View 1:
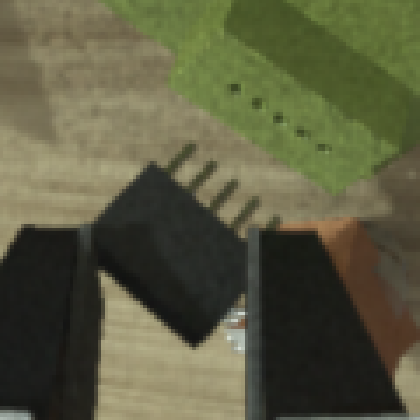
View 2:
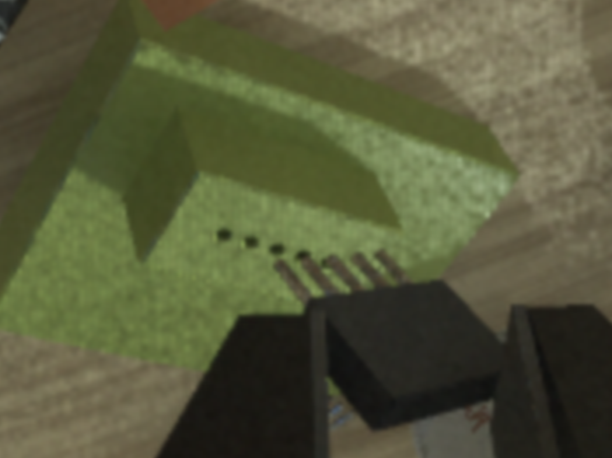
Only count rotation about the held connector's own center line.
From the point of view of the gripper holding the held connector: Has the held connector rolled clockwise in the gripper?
Yes

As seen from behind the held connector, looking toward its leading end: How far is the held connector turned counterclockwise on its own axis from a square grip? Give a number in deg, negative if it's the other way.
-27

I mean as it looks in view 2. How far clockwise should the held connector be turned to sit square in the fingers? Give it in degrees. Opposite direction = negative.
-27

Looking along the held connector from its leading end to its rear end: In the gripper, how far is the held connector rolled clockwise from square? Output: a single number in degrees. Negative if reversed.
-27
